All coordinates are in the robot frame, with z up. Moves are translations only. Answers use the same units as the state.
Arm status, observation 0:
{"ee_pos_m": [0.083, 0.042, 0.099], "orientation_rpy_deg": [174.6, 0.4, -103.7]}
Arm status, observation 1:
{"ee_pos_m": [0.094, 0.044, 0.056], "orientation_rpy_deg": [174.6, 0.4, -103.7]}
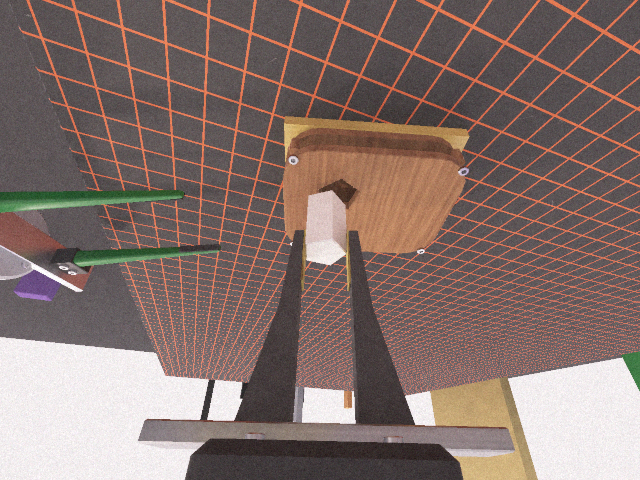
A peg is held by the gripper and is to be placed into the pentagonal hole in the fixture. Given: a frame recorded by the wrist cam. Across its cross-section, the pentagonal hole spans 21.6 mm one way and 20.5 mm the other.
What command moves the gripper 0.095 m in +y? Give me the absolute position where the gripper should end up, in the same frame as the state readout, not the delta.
[0.094, 0.139, 0.056]
